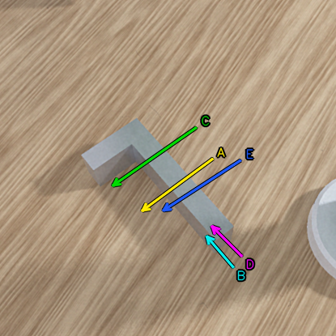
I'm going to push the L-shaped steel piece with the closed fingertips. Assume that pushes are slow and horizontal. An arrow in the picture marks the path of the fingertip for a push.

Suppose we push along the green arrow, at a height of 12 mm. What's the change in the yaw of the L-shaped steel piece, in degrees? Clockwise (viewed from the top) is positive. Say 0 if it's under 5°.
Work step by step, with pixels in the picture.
The push goes from [195, 127] to [113, 185].
In the picture, it goes mostly left.
The center of mass is at [158, 177].
The push's line passes above the center of mass.
Pushing left, above the center of mass, turns it counterclockwise.
Answer: -43
